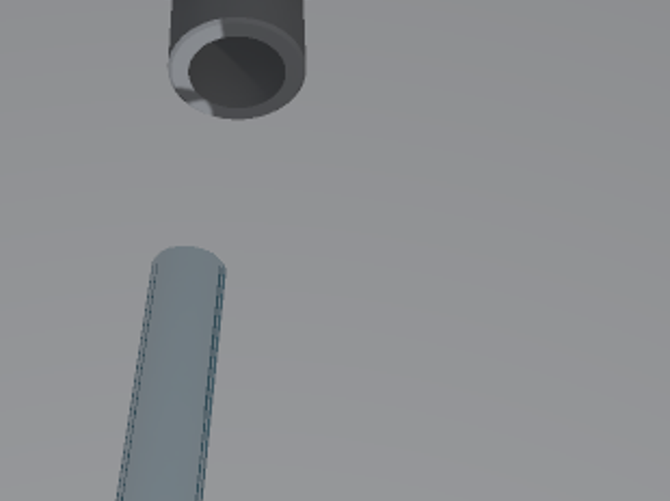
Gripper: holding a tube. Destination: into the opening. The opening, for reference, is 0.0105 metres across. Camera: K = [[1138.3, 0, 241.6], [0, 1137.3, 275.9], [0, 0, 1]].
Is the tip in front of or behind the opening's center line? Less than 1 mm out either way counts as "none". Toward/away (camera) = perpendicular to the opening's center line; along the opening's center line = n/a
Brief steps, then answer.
Tip at (188,269), opening at (237,73)
Gap along the axis ≈ 20.7 mm
Pushed straight in, it lands at (194,121)
Its miss has a component of 48.9 px away from the viewer
Scale that way ≈ 6.57 px/mm
Offset = 48.9 / 6.57 = 7.4 mm
=> behind
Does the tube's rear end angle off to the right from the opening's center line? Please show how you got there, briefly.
Tip at (188,269)
20 mm back along its center line: (166,443)
If it were straight, that would be at (182,445)
The difference has a component of 15.3 px to the left
At about 11.04 px/mm, that's 15.3 / 11.04 = 1.4 mm
Its rear end leans asin(1.4 / 20) = 4° that way, so its tip points to the right
=> no
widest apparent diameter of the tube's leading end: 74 px
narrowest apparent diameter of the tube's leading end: 45 px
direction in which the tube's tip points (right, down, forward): [0.07, -0.79, 0.61]
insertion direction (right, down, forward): [0.00, -0.80, 0.59]
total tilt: 4°
